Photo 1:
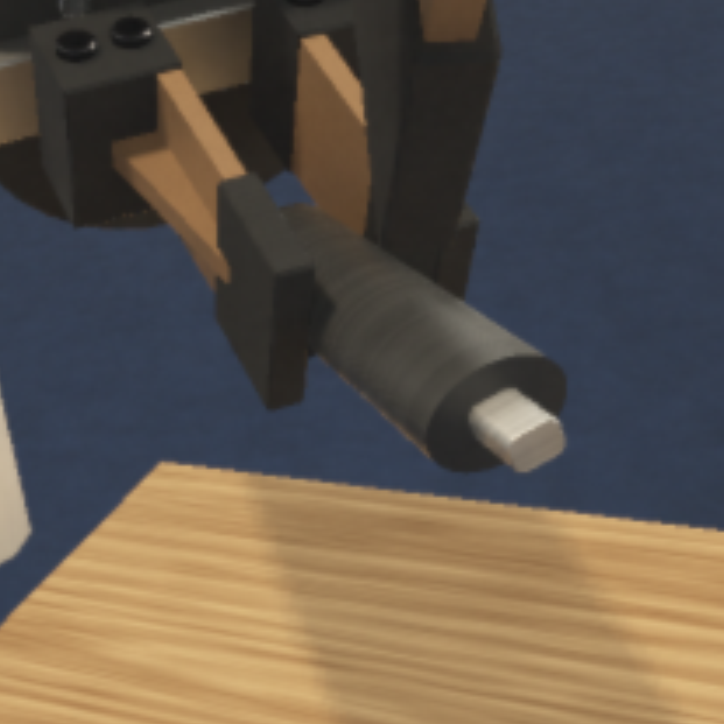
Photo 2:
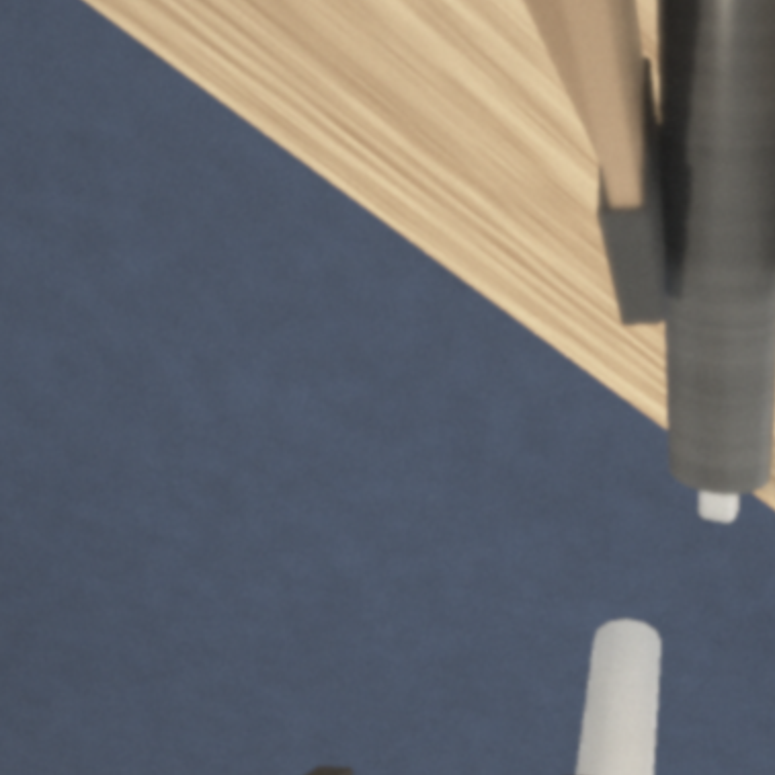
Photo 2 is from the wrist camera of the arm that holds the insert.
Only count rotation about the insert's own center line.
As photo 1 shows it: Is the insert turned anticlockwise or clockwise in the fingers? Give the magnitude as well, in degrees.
anticlockwise, 16°
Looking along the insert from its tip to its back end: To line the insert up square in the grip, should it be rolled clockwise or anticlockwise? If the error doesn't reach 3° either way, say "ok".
clockwise
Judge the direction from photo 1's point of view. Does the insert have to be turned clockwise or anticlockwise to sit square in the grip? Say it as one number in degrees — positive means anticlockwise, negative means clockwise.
-16
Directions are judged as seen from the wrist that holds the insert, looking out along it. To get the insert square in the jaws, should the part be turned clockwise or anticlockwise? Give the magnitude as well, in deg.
anticlockwise, 16°
